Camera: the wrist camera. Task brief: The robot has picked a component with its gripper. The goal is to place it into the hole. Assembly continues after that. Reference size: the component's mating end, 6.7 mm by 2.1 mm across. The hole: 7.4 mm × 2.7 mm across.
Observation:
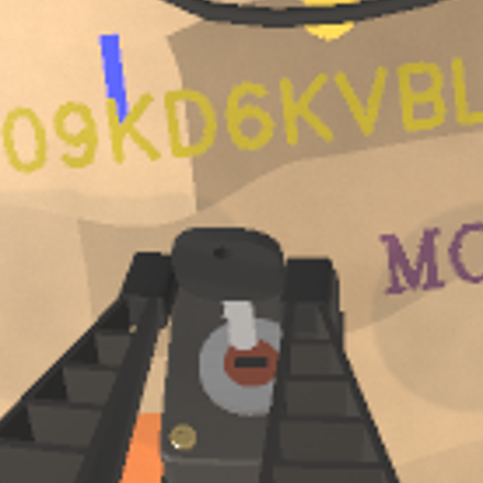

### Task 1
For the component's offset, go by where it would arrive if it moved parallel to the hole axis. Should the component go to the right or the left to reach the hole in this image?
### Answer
The right

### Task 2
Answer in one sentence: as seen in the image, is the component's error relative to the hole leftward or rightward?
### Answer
Its error is leftward.

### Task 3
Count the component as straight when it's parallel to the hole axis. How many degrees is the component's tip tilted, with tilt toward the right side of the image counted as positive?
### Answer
3°
